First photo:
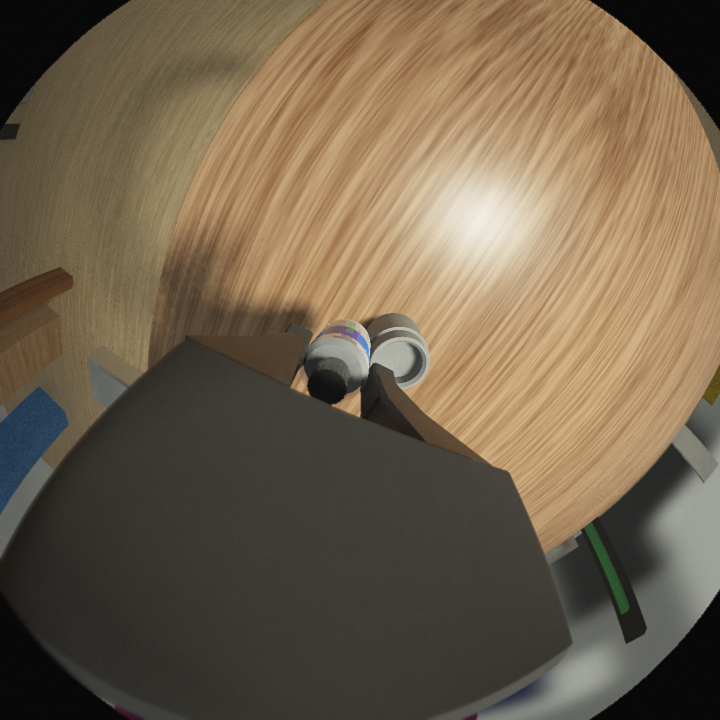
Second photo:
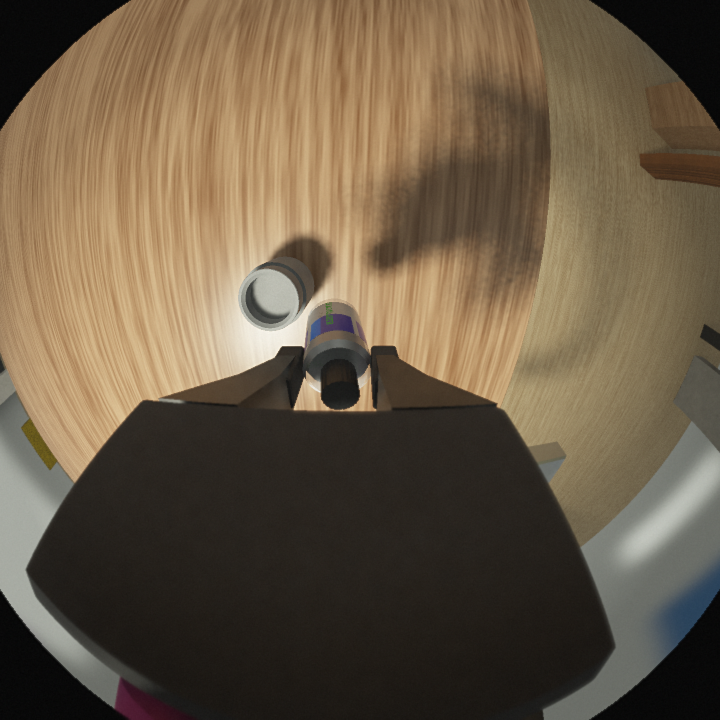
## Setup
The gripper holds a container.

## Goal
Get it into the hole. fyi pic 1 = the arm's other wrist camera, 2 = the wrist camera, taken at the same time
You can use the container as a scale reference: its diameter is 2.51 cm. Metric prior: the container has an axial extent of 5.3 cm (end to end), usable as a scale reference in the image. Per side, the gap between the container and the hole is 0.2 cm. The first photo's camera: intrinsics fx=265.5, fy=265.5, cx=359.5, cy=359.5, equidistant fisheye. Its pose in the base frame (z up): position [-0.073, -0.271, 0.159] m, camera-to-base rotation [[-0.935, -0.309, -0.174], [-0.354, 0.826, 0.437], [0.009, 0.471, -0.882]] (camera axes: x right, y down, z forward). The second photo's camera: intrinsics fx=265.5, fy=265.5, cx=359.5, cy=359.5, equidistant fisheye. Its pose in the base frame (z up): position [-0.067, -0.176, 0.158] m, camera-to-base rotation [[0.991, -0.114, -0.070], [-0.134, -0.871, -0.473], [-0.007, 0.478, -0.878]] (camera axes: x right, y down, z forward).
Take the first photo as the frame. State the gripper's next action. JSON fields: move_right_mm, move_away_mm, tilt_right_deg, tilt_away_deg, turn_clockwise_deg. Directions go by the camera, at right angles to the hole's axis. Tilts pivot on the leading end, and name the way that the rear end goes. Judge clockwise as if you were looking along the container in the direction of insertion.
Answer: {"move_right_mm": 28.2, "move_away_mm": 28.1, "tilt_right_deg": 2, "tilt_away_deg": 10, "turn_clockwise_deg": 0}
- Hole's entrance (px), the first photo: x=400, y=365
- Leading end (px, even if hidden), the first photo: x=345, y=342
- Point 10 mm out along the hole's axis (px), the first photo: x=402, y=373
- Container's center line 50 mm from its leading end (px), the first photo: x=327, y=384
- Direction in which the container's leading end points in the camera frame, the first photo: [0.06, -0.32, 0.94]
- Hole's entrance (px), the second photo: x=267, y=301
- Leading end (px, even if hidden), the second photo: x=333, y=321
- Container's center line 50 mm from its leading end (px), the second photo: x=340, y=390
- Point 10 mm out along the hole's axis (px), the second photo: x=261, y=306
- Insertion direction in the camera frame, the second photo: [0.01, -0.48, 0.88]
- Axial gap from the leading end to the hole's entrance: 19.6 mm
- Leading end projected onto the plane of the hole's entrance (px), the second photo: x=336, y=308
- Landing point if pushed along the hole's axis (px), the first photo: x=346, y=328
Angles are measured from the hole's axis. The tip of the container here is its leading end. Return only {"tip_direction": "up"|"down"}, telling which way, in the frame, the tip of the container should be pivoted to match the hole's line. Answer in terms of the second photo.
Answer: {"tip_direction": "down"}
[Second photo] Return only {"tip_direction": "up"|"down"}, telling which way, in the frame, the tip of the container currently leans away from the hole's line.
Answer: {"tip_direction": "up"}
